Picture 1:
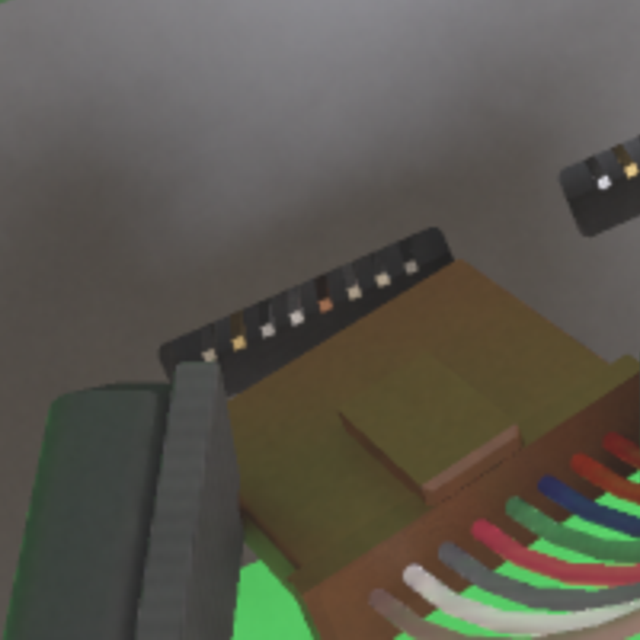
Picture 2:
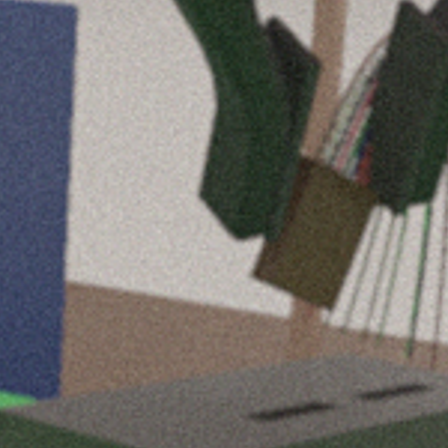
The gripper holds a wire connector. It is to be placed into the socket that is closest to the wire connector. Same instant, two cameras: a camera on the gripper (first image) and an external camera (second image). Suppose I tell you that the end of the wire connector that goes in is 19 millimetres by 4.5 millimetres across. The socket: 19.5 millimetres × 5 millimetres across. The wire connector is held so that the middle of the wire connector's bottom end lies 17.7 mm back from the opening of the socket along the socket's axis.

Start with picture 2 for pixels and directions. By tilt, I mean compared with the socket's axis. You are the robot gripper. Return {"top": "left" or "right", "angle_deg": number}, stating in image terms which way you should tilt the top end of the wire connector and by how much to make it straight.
{"top": "left", "angle_deg": 17}
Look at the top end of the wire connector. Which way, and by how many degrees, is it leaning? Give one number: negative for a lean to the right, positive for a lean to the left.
-17°
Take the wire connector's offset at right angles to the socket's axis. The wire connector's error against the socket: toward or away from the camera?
Away
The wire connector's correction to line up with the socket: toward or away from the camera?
Toward
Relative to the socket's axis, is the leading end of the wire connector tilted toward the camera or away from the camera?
toward
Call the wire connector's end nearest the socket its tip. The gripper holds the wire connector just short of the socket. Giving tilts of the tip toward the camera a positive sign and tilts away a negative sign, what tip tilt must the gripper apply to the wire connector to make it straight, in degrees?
-9°
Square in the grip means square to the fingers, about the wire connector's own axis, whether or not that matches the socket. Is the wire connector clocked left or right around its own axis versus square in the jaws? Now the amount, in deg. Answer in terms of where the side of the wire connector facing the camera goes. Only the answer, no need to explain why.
19 degrees right
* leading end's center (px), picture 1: (334, 373)
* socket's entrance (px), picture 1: (312, 319)
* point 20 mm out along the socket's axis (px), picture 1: (334, 446)
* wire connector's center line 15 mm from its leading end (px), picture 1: (451, 476)
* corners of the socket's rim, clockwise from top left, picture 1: (154, 347), (439, 223), (467, 292), (184, 417)
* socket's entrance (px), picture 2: (293, 411)
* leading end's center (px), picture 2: (292, 296)
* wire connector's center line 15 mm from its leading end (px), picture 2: (327, 205)
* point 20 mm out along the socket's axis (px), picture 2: (303, 284)
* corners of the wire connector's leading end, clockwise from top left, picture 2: (247, 277), (269, 285), (334, 313), (313, 305)
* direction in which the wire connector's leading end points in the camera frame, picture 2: [-0.37, 0.93, 0.07]
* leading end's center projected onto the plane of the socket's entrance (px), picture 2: (283, 406)
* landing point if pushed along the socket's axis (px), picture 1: (315, 268)
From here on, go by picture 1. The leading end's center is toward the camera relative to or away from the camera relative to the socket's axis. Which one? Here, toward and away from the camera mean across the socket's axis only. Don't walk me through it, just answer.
toward
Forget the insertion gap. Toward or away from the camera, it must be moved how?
Away from the camera
